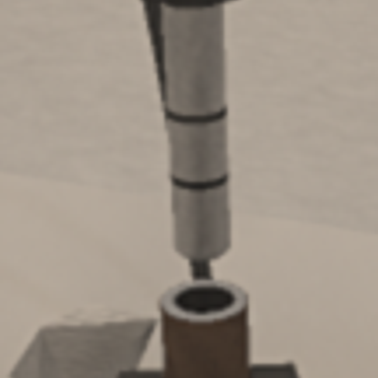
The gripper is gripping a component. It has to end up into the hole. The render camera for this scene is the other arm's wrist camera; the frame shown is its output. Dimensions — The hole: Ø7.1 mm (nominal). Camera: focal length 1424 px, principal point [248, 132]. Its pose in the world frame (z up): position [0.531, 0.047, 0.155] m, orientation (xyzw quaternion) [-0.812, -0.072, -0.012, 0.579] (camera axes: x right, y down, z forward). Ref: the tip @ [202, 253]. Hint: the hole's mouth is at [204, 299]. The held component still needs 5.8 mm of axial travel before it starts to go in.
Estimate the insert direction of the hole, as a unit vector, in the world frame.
[0.12, 0.04, -0.99]
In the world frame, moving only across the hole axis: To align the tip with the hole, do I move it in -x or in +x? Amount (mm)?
0.1 mm -x
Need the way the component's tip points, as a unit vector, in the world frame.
[0.12, 0.05, -0.99]
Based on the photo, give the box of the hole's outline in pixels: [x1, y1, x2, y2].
[173, 285, 235, 314]
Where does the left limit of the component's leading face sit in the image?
[183, 254]
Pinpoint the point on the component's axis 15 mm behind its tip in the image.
[197, 127]
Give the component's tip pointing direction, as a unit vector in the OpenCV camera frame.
[0.03, 0.93, 0.36]
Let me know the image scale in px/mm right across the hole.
8.9
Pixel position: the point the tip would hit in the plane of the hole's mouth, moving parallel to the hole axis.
[204, 300]
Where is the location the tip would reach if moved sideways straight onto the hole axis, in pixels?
[202, 253]
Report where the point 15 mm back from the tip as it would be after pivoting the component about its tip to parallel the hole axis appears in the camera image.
[198, 127]
